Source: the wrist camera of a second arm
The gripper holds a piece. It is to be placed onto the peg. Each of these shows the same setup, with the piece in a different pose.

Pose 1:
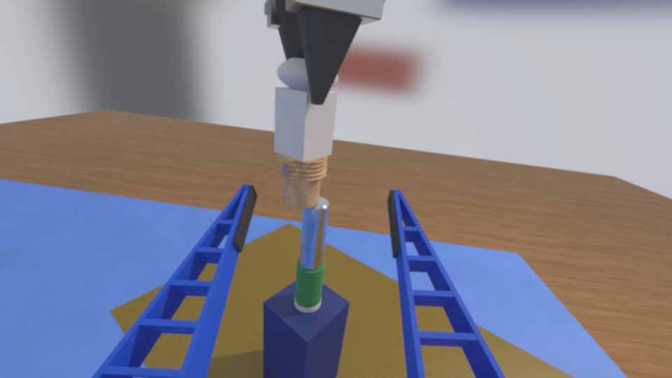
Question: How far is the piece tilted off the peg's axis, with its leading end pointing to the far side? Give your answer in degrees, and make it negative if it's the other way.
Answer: 0
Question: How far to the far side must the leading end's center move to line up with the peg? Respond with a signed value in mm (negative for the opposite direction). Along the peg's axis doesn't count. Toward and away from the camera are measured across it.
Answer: 3
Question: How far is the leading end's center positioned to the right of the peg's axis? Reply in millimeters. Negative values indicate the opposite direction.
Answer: -10

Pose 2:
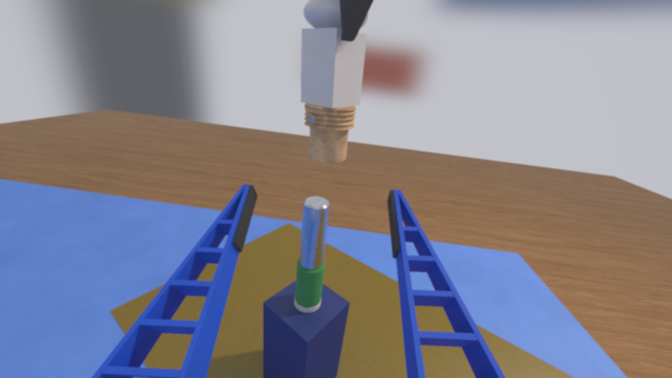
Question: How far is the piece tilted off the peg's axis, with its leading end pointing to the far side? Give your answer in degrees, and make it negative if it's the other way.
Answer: 1
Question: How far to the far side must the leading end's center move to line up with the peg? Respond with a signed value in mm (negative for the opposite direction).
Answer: -1
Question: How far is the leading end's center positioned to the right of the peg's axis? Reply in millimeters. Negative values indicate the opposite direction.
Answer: 4

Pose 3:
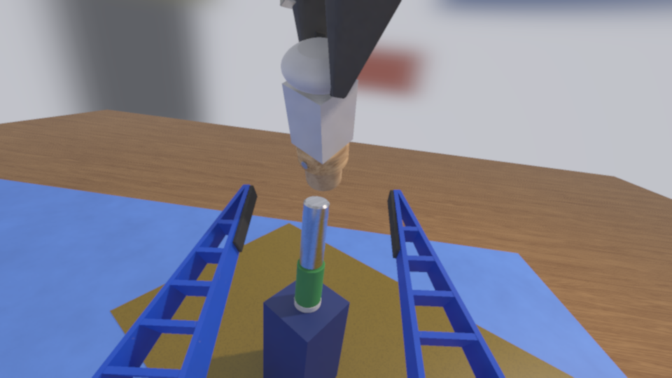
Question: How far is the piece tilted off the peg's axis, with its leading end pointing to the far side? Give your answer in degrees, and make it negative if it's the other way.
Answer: 30
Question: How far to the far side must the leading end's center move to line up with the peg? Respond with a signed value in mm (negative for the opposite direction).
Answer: -2
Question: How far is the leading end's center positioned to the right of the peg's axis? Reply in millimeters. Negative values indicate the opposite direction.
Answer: 3
